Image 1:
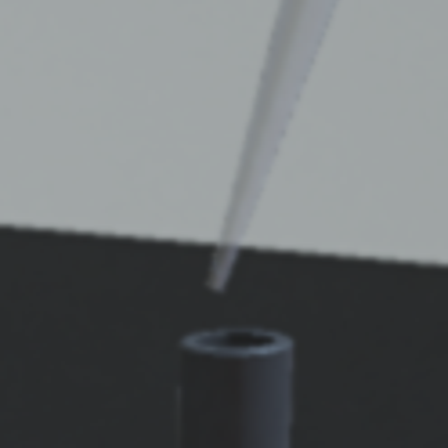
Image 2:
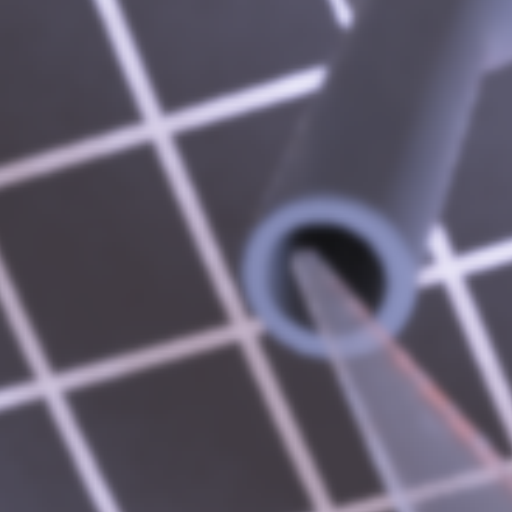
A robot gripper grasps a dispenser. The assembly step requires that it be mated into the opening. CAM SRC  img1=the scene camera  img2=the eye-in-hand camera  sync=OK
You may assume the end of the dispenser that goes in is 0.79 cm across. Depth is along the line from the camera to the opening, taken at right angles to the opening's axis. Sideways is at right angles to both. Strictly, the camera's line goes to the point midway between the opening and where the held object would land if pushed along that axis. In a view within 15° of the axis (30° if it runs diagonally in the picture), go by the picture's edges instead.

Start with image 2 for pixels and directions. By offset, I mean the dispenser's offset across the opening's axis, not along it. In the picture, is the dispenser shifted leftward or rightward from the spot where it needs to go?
It's shifted leftward.
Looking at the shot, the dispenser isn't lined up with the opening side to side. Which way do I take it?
Right
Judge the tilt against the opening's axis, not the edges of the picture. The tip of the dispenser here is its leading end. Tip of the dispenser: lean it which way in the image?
Right
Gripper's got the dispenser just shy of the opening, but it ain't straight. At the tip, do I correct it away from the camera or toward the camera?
Toward
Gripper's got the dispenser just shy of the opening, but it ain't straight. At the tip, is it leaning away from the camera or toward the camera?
Away
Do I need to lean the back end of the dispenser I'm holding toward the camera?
No.
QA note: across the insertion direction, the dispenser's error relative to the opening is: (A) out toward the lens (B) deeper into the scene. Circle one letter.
A
